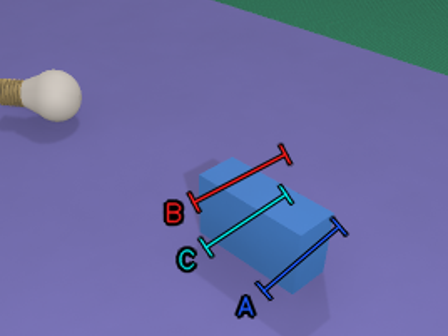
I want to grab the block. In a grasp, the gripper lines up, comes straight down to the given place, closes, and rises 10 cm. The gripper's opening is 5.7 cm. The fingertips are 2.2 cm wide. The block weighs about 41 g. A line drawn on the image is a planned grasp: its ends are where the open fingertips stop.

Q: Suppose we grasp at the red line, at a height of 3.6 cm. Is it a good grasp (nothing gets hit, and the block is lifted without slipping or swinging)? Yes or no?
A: No
